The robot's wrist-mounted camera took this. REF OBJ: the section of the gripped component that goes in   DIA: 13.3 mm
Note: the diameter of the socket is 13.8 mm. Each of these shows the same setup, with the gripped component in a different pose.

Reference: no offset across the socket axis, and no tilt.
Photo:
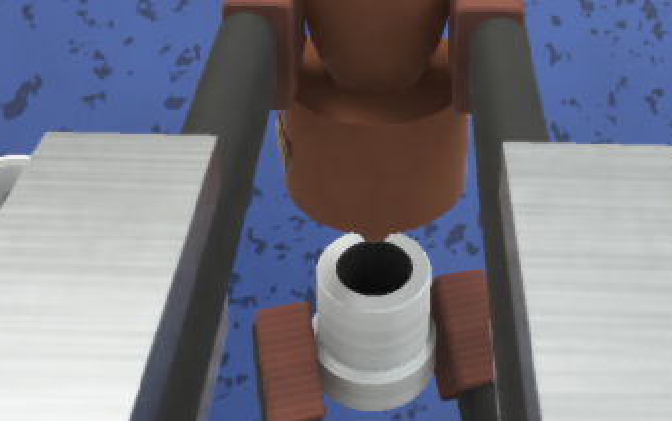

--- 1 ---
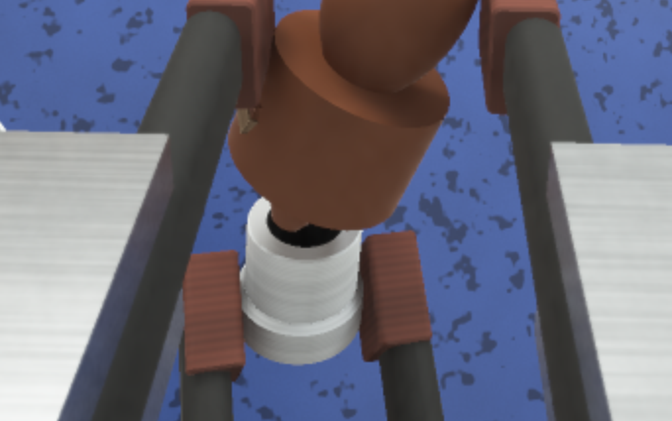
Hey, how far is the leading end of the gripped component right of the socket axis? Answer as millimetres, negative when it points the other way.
-3.4
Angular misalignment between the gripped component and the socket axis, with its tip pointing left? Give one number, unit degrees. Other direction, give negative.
19
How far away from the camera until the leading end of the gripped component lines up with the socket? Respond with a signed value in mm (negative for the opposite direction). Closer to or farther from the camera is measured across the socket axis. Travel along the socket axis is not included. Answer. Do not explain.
4.0
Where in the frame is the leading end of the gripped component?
(286, 219)
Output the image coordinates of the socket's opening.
(305, 220)
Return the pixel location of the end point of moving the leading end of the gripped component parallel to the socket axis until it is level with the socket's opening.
(285, 234)

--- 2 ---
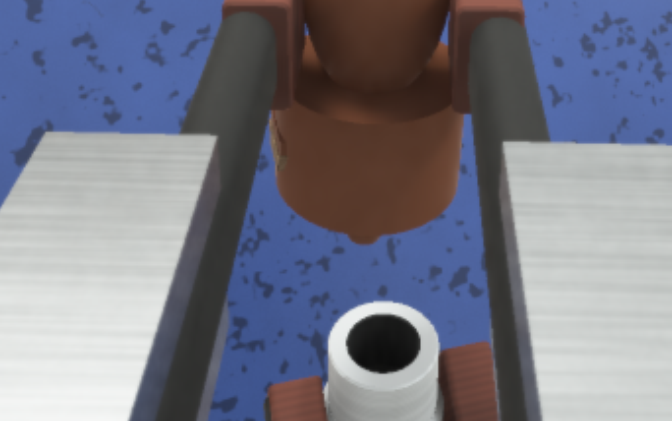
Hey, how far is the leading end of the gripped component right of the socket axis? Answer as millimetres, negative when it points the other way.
-3.9
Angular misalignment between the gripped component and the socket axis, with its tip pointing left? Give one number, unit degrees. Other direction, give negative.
2
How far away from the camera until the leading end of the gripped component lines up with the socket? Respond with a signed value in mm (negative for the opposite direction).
-0.3
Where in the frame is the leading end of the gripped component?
(364, 234)
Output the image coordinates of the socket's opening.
(383, 342)
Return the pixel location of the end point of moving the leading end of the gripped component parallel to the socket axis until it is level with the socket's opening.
(363, 341)

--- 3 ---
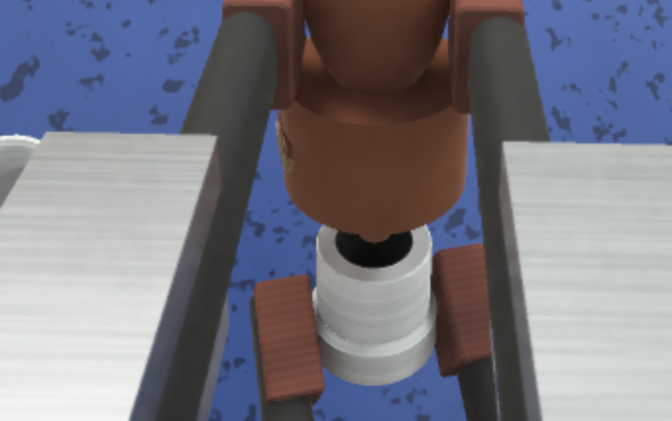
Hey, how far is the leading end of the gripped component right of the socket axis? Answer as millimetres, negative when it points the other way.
0.1
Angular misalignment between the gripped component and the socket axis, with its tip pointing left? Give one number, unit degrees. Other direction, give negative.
0
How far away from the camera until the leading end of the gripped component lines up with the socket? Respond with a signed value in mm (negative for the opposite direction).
0.1
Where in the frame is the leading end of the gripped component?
(374, 231)
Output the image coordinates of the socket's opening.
(374, 239)
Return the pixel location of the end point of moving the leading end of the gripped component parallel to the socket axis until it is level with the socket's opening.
(374, 240)

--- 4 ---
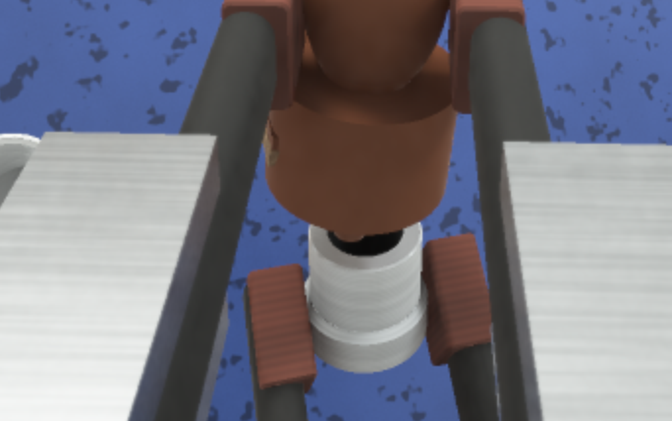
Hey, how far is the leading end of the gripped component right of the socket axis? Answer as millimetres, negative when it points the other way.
-2.9
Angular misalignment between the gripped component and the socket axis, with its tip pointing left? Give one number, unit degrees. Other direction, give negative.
5
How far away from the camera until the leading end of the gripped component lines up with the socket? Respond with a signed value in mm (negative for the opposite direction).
3.4
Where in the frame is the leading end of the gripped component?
(349, 230)
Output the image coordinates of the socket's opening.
(365, 229)
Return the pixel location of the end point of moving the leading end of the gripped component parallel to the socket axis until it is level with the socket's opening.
(349, 242)

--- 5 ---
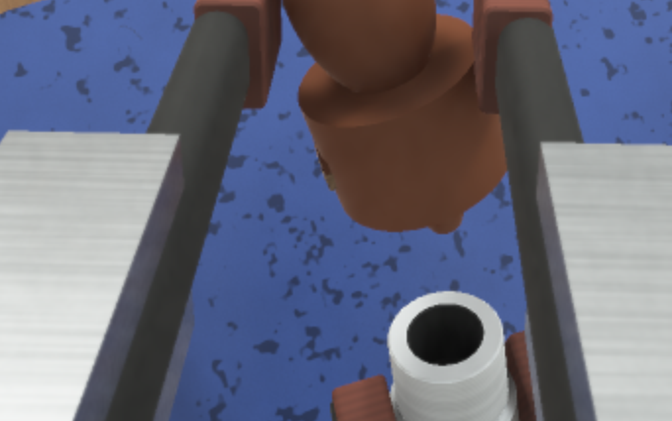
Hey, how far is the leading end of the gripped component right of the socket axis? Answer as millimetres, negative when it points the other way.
2.8
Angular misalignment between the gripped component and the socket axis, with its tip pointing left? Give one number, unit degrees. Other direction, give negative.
-12
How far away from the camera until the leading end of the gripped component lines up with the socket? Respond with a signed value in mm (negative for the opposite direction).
-5.8
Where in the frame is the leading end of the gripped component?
(446, 222)
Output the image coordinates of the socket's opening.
(445, 333)
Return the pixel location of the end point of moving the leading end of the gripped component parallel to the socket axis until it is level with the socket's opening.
(456, 307)

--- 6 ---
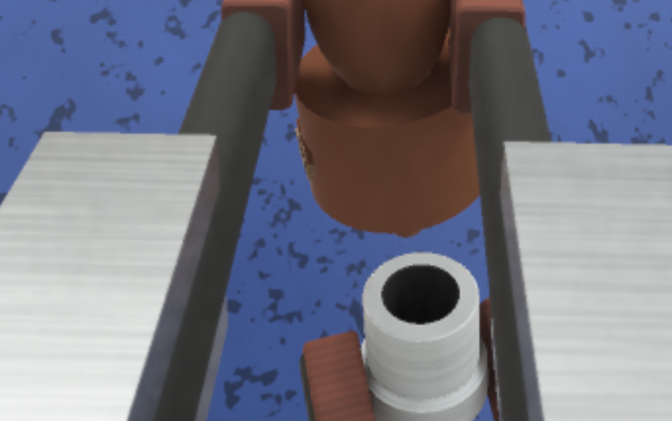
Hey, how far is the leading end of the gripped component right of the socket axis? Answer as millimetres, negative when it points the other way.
-2.0
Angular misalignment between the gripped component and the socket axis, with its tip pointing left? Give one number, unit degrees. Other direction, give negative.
-4
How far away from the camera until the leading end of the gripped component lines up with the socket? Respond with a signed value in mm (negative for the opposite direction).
-5.6
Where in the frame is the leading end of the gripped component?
(407, 226)
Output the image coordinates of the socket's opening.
(420, 293)
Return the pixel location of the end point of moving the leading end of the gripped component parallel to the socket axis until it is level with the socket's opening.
(409, 271)

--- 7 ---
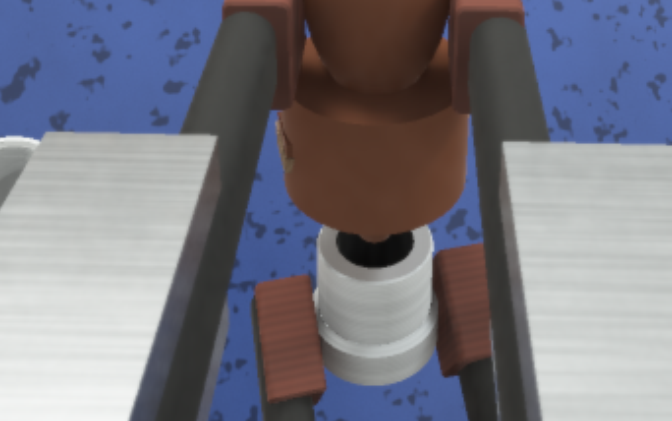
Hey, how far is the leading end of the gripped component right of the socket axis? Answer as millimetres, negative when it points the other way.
-0.1
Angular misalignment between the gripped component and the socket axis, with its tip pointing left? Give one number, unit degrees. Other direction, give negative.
0
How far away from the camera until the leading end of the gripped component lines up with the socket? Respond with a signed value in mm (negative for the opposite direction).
0.0
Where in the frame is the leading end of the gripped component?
(374, 231)
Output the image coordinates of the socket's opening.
(375, 240)
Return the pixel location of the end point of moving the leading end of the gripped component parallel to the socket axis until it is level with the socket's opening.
(374, 239)
